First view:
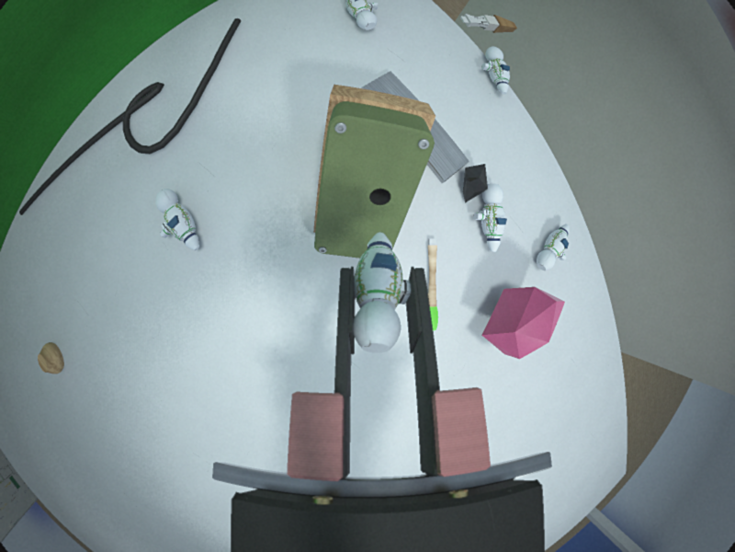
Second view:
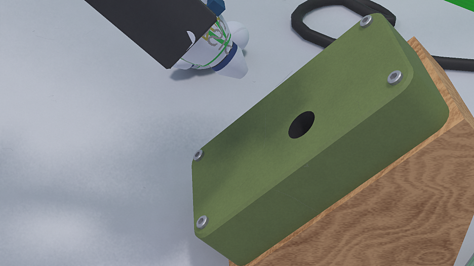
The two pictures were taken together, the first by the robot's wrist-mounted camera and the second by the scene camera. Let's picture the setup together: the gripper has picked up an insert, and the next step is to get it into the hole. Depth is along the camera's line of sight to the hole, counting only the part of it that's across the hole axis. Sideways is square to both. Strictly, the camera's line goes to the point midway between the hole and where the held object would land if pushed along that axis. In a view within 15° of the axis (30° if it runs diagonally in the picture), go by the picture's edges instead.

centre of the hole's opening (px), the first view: [380, 197]
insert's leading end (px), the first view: [380, 235]
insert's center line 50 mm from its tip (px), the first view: [376, 345]
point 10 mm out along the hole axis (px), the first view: [381, 209]
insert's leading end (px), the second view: [243, 73]
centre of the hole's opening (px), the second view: [301, 124]
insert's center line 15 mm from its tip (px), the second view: [208, 42]
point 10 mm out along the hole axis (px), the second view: [281, 106]
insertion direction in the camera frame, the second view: [0.68, 0.57, 0.47]
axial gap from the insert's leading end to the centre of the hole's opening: 27.2 mm
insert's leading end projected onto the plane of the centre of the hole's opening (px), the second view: [299, 124]
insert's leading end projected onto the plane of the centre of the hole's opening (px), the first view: [378, 197]

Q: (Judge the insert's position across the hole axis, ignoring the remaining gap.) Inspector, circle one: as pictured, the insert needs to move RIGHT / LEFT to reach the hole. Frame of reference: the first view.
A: Right

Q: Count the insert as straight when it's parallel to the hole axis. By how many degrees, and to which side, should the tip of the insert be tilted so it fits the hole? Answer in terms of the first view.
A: 4° to the left

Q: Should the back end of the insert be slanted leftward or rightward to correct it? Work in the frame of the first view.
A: It should be slanted rightward.

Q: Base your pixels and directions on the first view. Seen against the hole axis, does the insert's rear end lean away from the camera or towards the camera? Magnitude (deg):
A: away, 1°

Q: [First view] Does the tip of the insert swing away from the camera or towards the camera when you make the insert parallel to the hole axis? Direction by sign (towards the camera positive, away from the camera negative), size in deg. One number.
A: -1

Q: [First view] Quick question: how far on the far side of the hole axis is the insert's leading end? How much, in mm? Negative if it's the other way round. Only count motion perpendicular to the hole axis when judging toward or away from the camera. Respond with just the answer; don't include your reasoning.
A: 0.3

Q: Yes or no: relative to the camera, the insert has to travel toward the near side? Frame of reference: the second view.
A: Yes
